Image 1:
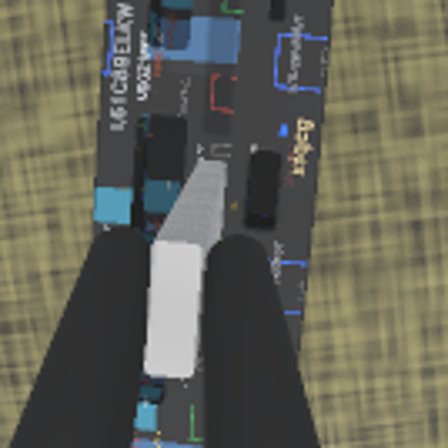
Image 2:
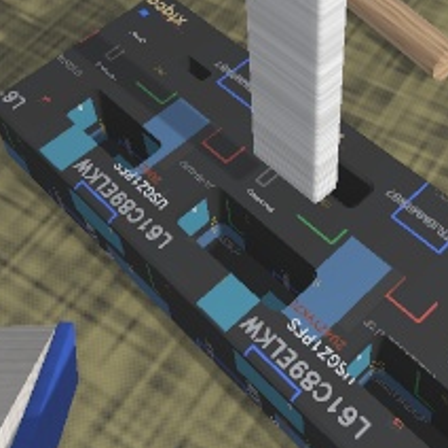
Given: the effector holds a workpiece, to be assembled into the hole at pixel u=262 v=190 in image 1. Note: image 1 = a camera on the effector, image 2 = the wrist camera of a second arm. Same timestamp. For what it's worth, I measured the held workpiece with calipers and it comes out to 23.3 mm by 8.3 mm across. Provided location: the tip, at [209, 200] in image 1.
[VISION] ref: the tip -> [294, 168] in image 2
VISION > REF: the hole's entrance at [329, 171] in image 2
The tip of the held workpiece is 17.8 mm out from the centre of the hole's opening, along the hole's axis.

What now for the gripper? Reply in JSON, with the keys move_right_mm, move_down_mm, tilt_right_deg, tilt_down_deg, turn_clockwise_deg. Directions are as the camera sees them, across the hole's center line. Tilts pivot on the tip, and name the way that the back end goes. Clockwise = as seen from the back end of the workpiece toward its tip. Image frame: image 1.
{"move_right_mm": 14.9, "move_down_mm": -0.6, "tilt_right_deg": -2, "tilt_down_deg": -1, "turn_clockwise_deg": 0}
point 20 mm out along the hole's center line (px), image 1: [260, 200]
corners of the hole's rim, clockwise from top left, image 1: [250, 149], [281, 152], [274, 230], [244, 227]
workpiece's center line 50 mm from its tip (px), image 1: [197, 237]
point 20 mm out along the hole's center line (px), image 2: [329, 126]
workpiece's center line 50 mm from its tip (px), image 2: [294, 28]
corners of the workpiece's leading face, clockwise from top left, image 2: [251, 152], [274, 134], [338, 185], [315, 204]
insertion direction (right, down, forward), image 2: [0.05, 0.68, 0.73]
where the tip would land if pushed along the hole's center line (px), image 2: [296, 207]
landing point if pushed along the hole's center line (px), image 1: [214, 191]
